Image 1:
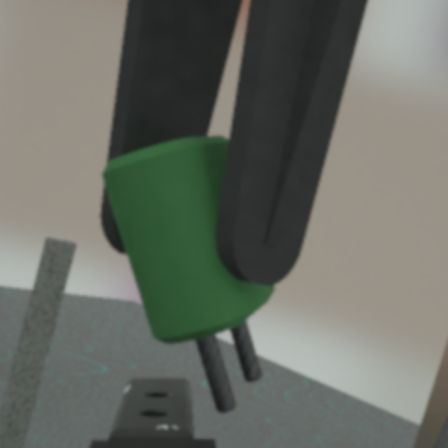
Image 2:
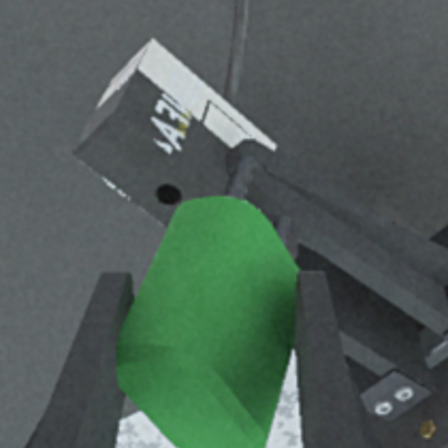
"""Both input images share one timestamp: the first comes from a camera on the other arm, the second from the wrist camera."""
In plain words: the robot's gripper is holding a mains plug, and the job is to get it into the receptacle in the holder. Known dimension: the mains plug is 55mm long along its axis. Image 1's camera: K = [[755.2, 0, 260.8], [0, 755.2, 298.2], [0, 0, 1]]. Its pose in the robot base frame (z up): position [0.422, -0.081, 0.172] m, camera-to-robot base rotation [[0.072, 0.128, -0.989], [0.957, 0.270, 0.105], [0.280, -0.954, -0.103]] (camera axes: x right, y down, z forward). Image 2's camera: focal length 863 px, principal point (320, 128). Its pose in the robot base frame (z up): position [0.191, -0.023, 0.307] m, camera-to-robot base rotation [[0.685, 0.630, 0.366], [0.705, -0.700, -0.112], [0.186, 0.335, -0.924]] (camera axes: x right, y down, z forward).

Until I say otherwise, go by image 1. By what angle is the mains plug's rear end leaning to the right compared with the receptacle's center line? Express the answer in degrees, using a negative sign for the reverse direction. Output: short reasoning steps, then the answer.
Tip at (241, 394)
50 mm back along its center line: (174, 170)
If it were straight, that would be at (247, 162)
The difference has a component of 72.9 px to the left
At about 4.76 px/mm, that's 72.9 / 4.76 = 15.3 mm
Its rear end leans asin(15.3 / 50) = 18° that way, so its tip points to the right
Answer: -18
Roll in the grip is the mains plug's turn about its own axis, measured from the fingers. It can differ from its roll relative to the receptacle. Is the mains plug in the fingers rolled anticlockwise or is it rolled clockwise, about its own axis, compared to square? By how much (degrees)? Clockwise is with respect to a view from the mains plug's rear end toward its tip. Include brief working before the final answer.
Across its tip, its midline runs from (232, 395) to (250, 392)
Square in the fingers, that would run from (235, 393) to (247, 394)
So it's rolled about 27° anticlockwise
Answer: 27° anticlockwise
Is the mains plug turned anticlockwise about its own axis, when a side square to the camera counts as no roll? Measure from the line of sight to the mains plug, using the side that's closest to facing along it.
no
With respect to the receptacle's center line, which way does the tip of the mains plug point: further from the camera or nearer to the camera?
further
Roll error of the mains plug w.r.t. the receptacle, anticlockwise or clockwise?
clockwise
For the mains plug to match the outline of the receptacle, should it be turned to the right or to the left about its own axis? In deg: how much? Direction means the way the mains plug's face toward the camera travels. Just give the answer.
24° right
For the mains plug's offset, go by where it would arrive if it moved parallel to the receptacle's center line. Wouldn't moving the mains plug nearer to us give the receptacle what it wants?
No
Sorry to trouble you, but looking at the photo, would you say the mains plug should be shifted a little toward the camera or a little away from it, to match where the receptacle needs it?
away
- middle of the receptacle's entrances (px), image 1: (156, 403)
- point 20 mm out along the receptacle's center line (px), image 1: (157, 313)
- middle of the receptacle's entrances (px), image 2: (199, 221)
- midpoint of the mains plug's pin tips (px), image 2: (266, 191)
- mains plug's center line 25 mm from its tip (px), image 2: (234, 280)
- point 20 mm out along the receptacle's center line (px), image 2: (185, 275)
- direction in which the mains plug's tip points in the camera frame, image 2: [0.22, -0.66, 0.72]
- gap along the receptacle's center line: 3.0 mm
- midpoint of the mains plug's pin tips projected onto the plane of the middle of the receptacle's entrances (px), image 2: (267, 183)
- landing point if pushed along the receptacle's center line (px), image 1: (241, 407)
